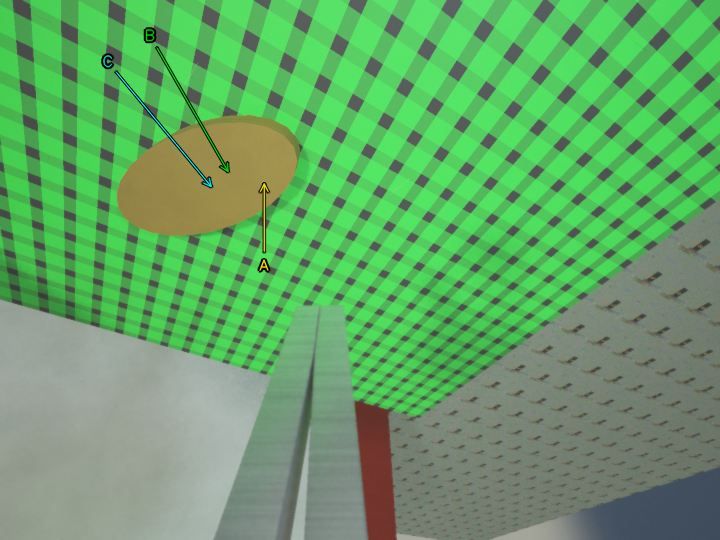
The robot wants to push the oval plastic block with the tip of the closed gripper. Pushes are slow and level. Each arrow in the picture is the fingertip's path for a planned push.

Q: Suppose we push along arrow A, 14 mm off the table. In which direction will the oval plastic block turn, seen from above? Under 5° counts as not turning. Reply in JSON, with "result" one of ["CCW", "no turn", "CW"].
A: {"result": "CCW"}

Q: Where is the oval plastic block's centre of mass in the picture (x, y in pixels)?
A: (207, 180)
